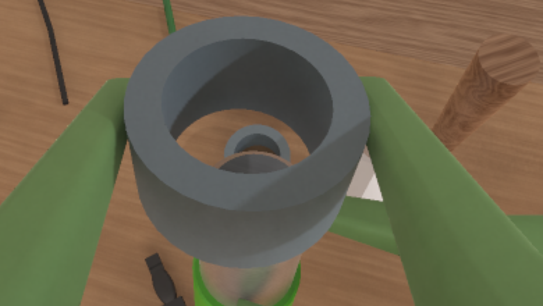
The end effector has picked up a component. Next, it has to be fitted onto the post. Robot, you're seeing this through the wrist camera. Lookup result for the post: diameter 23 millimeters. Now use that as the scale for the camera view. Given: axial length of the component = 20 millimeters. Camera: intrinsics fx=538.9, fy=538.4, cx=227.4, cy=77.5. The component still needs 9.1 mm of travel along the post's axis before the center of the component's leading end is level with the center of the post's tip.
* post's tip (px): [256, 196]
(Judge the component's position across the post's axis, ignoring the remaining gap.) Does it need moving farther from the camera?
No.
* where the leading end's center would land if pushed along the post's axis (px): [238, 191]
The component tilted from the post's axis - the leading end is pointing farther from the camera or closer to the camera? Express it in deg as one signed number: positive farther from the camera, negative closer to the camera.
-0.8
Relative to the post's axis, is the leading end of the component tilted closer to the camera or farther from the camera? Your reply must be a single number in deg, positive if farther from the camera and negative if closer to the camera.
-0.8
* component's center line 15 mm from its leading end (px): [245, 117]
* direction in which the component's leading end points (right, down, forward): [-0.03, 0.65, 0.76]
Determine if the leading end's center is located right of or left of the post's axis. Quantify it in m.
left, 0.004 m
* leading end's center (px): [240, 166]
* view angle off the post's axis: 28.1°
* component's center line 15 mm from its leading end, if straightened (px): [244, 118]
